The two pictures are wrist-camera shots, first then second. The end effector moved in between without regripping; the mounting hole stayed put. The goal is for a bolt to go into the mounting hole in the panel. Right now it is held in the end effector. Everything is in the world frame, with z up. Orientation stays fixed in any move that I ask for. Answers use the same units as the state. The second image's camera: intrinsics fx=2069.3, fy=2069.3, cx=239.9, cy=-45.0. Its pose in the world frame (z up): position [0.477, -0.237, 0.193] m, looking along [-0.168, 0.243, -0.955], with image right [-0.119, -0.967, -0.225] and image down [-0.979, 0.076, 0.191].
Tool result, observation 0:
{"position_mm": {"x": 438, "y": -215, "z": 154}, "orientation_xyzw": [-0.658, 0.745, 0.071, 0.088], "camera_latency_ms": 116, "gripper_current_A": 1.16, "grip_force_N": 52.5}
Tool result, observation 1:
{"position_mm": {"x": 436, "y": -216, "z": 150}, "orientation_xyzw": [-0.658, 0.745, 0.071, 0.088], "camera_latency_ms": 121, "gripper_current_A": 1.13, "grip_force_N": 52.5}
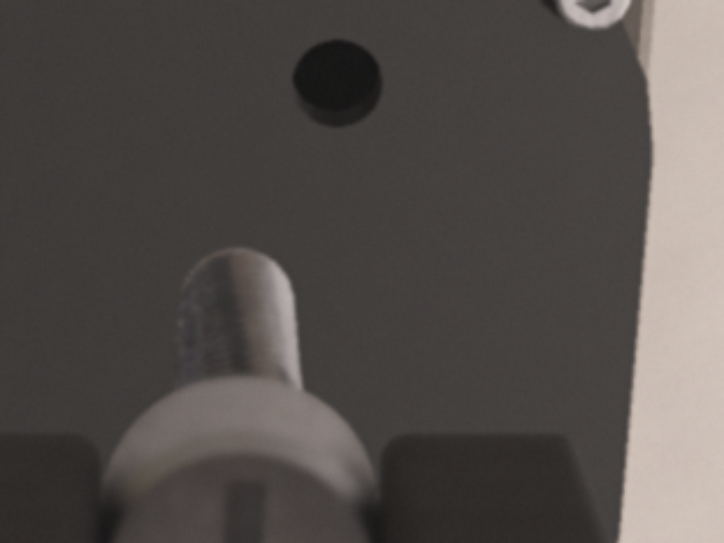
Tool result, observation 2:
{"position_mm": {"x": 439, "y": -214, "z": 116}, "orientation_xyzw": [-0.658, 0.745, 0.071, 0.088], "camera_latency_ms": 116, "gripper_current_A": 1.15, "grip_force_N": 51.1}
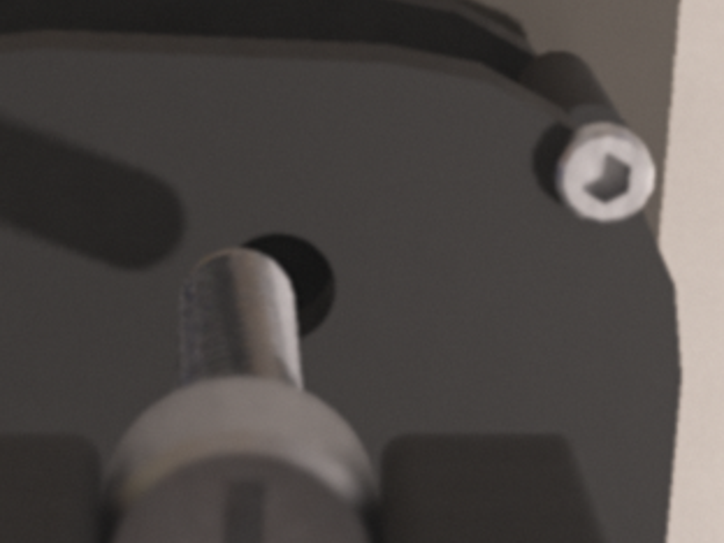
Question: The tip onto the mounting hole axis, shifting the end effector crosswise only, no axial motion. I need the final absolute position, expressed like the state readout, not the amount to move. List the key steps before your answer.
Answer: Now at {"x": 439, "y": -214, "z": 116}
Move by {"x": -2, "y": -2, "z": -1}
x: 439 - 2 = 437
y: -214 - 2 = -216
z: 116 - 1 = 115
=> {"x": 437, "y": -216, "z": 115}
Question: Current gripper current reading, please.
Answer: 1.15 A
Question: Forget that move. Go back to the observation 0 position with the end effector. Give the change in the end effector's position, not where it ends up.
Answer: {"x": -1, "y": -1, "z": 38}
